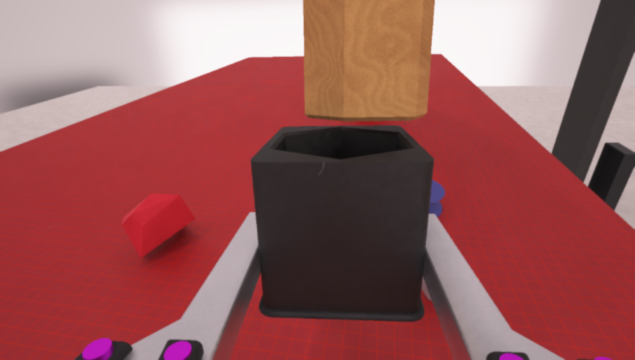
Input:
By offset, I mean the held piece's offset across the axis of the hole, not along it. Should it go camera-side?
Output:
Yes.

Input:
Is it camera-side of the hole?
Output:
No.

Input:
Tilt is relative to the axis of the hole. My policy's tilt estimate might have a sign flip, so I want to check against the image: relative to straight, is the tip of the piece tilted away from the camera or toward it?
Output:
The tip is tilted toward the camera.

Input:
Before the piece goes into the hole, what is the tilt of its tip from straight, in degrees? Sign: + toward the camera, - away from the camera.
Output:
+4.6°

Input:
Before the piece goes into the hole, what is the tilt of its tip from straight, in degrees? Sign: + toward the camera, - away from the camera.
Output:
+4.6°

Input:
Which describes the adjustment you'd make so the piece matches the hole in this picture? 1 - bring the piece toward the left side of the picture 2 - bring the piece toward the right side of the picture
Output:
1

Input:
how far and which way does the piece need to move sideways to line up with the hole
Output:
8.5 mm left

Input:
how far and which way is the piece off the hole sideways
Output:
8.5 mm right
